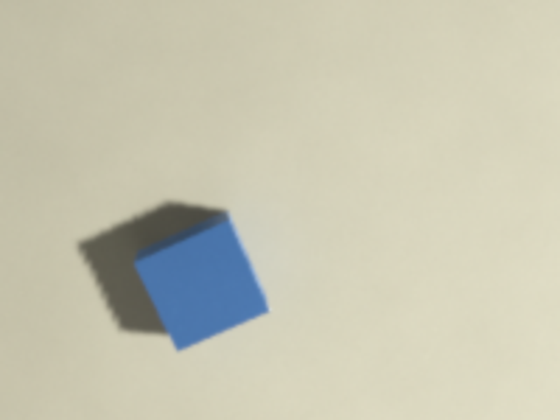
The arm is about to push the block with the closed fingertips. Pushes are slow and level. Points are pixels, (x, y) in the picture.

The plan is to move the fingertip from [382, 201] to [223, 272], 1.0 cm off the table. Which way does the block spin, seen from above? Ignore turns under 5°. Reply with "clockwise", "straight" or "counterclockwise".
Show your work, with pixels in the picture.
In the picture, it goes mostly left.
The center of mass is at [202, 281].
The push's line passes through the center of mass.
Pushing left, through the center of mass, slides it with almost no turn.
Answer: straight
